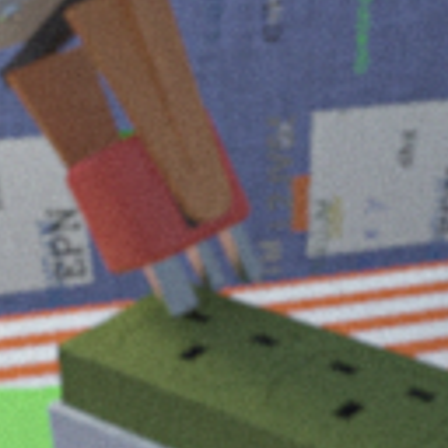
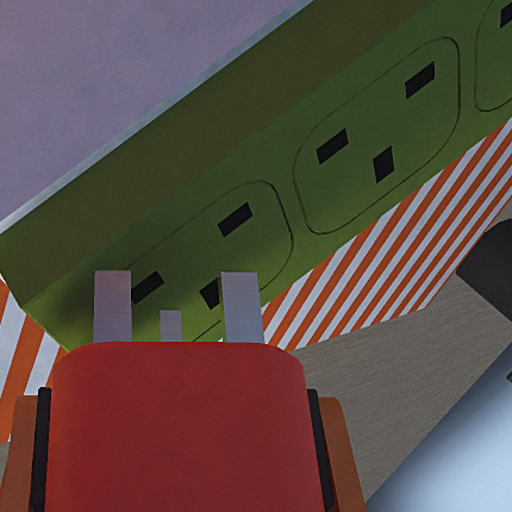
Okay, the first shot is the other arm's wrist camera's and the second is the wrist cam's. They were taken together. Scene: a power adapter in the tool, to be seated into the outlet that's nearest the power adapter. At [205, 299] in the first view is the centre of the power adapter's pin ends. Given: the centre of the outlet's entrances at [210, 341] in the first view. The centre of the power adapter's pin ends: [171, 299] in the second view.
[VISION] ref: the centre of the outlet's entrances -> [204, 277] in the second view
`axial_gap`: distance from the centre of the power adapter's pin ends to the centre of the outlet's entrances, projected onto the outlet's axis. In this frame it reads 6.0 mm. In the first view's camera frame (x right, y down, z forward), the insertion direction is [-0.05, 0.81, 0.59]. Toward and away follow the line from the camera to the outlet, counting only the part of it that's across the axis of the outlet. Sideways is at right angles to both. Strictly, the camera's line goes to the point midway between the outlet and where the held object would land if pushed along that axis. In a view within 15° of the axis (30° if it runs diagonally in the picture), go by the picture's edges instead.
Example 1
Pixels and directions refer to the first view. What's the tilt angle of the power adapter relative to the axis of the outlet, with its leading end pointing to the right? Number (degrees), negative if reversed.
26
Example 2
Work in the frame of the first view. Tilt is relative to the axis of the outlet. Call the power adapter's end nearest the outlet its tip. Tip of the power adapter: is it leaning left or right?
Right.
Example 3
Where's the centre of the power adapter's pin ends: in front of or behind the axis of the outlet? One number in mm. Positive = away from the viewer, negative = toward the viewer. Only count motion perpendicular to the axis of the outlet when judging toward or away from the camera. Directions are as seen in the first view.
13.0
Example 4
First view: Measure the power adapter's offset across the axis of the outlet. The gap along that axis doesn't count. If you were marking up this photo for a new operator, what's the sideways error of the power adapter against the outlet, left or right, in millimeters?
Left, 1.2 mm
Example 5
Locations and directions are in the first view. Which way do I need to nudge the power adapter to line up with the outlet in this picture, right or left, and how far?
Right, 1.2 mm
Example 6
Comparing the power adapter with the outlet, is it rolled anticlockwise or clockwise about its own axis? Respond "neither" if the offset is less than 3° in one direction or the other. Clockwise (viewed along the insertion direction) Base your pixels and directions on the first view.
Clockwise
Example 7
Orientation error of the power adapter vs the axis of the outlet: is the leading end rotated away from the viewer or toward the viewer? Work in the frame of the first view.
Toward
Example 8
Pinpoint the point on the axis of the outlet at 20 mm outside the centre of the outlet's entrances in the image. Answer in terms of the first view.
[210, 271]
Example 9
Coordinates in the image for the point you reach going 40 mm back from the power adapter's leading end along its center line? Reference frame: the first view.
[139, 157]
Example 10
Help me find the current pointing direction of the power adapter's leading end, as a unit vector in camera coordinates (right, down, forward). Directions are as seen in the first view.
[0.41, 0.86, 0.31]
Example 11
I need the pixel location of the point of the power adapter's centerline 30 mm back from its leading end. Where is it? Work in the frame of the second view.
[177, 460]
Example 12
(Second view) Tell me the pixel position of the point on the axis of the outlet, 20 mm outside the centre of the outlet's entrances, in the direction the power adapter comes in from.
[263, 345]
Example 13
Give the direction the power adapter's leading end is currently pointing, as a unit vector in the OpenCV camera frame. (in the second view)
[0.00, -0.83, 0.55]
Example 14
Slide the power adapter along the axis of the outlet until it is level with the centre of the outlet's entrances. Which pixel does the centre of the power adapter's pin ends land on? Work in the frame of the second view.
[155, 279]
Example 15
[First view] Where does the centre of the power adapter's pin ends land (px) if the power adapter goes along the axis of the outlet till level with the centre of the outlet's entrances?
[205, 319]
